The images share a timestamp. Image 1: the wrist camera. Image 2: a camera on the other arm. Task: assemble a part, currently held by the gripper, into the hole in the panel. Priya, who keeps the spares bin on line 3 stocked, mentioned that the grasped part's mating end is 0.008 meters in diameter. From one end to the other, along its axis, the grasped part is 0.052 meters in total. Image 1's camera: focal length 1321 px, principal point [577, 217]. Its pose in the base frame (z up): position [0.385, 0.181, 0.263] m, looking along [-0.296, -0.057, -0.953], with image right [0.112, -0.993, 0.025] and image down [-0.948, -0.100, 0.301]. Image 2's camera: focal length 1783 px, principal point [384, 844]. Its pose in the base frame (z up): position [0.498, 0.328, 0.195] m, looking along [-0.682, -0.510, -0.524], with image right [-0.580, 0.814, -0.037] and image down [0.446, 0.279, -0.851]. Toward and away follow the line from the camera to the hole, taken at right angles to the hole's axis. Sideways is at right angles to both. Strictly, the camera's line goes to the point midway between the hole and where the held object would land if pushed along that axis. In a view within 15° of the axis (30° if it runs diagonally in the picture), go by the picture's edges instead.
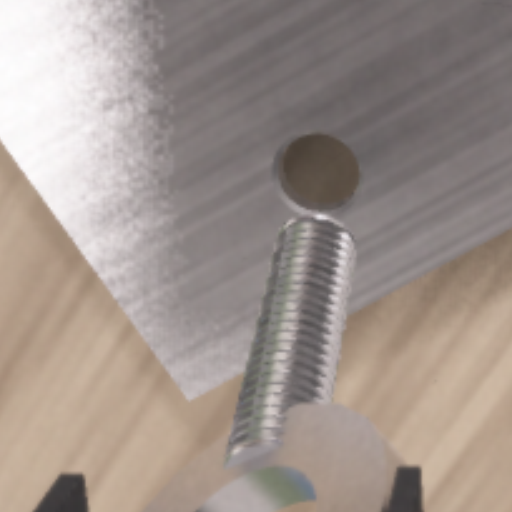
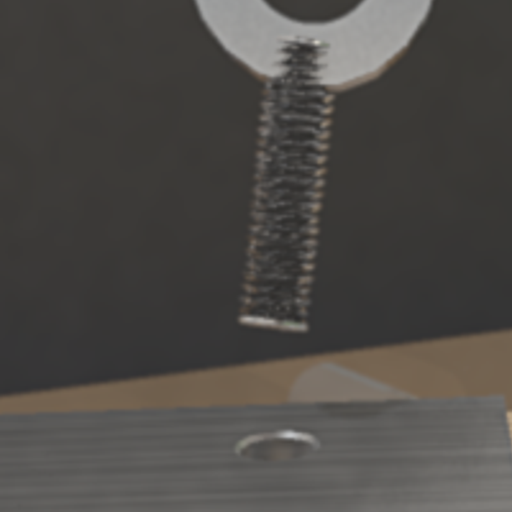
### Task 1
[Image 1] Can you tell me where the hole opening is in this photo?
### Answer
[318, 174]
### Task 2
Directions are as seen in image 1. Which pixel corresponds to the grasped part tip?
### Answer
[317, 242]
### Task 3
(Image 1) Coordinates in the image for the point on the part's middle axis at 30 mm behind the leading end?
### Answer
[270, 476]
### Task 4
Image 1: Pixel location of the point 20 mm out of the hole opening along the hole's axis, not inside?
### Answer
[282, 232]
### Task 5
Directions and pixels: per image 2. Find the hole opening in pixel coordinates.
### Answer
[277, 445]
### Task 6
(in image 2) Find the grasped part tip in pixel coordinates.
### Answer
[272, 325]
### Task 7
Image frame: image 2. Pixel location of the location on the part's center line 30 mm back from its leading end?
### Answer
[304, 42]
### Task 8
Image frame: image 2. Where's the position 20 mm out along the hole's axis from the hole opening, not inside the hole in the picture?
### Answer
[264, 268]
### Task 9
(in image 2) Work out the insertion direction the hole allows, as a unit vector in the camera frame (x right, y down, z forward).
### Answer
[0.04, 0.85, 0.52]
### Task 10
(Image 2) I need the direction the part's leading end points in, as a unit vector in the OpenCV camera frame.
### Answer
[-0.13, 0.96, 0.23]
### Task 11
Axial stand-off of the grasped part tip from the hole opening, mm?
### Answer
12.7 mm
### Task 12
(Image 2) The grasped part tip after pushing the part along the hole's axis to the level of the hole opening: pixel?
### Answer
[280, 434]
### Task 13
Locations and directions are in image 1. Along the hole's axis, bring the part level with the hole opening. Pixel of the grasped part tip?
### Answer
[336, 205]
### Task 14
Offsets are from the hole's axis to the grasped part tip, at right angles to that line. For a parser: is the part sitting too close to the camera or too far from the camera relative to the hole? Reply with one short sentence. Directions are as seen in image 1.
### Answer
It is too far from the camera.
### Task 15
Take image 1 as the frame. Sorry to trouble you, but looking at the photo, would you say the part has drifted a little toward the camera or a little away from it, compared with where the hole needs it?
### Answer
away
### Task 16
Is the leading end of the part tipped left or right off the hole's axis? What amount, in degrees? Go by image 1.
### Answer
Left, 10.6 deg
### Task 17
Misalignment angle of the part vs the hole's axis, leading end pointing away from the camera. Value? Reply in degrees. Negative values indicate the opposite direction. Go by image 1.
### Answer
-17.6
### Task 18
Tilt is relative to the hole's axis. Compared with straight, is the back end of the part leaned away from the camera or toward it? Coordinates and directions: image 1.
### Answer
Away from the camera
